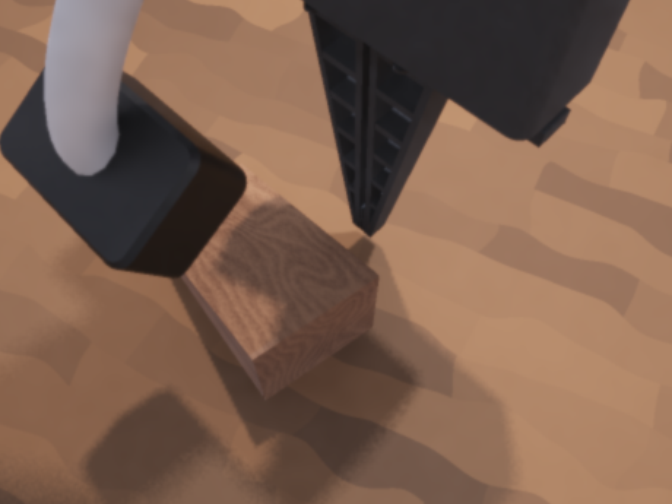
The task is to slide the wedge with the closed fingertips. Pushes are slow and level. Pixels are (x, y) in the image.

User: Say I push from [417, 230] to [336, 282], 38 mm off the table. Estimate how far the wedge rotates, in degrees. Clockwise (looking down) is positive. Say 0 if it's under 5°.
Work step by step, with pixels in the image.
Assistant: In the image, it goes mostly left.
The center of mass is at [268, 280]. Projected to the push's height, it's at [262, 252].
The push's line passes below the center of mass.
Pushing left, below the center of mass, turns it clockwise.
Answer: 12
